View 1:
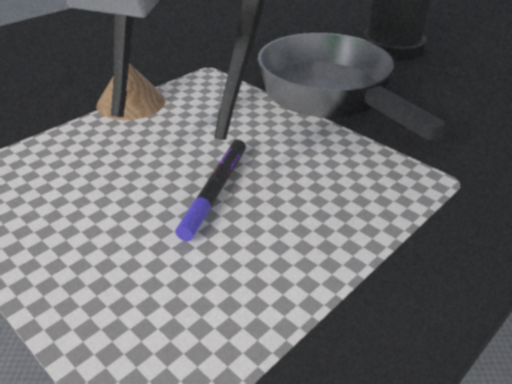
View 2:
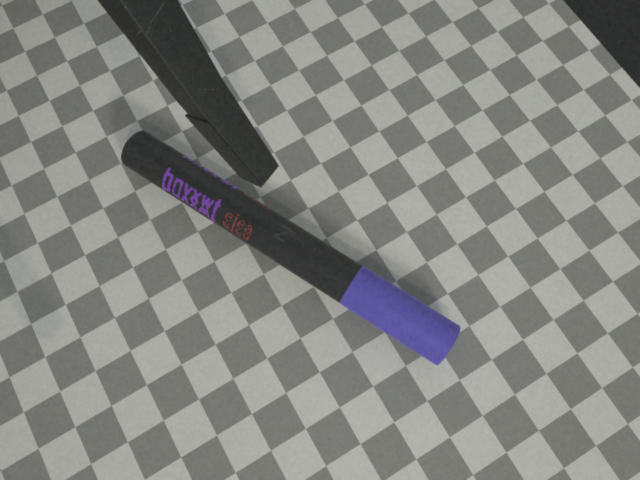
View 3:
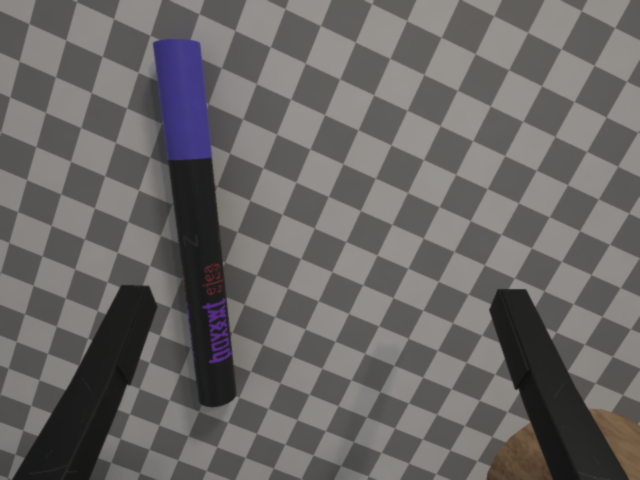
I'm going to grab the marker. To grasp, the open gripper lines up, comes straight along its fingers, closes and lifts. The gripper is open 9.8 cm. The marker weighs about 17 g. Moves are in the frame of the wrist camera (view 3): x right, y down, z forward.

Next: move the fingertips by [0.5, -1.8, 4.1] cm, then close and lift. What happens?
A finger hits the marker on the way in.

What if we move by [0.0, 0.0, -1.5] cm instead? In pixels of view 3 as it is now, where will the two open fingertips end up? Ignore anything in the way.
[131, 303] and [515, 307]
